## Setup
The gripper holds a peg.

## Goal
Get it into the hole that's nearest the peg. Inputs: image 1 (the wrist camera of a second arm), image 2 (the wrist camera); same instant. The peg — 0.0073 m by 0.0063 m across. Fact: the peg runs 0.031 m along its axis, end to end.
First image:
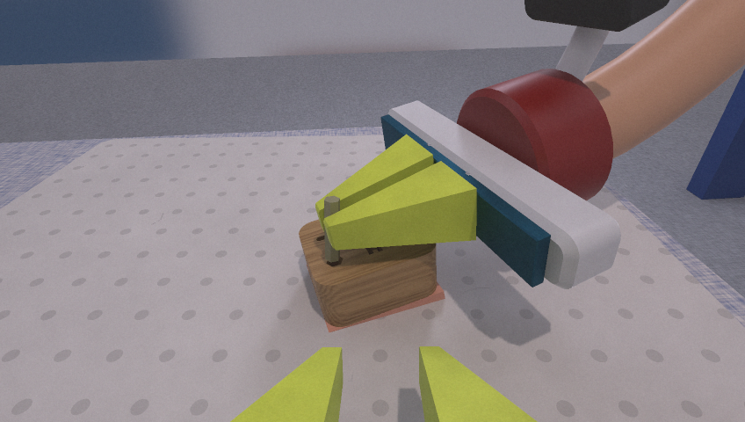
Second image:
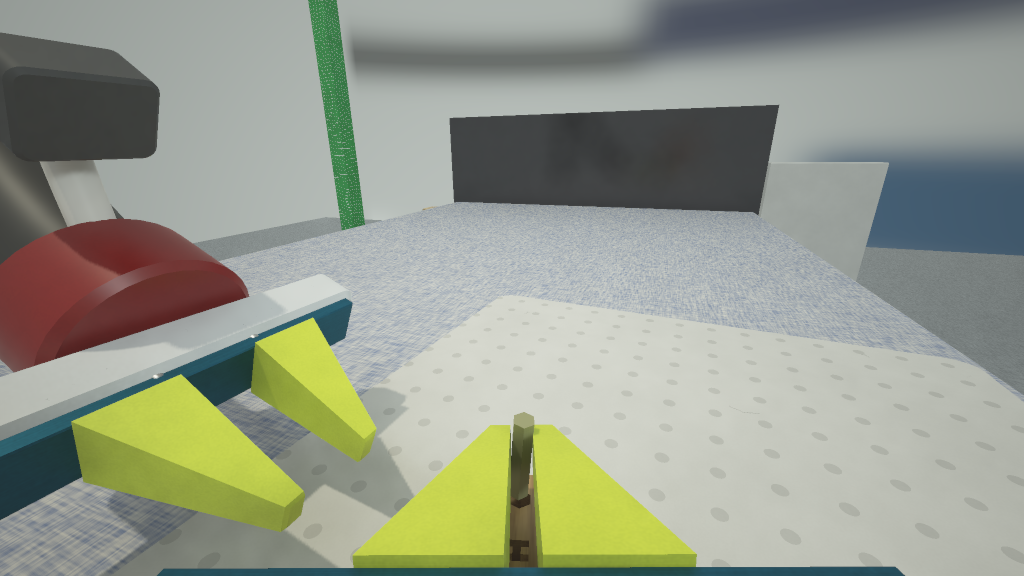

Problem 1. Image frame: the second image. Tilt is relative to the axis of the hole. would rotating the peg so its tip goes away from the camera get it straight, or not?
no
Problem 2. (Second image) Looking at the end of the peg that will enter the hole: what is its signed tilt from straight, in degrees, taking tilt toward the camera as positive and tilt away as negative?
-10.6°
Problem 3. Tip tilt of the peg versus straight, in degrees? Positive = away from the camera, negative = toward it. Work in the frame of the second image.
+10.6°
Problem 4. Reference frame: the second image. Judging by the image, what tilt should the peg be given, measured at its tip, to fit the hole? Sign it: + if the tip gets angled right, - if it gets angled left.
3.3°
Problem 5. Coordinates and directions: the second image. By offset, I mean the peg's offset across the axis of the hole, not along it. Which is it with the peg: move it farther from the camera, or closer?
Move it closer to the camera, 0.8 mm.
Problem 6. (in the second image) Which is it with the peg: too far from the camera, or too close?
Too far from the camera, 0.8 mm.
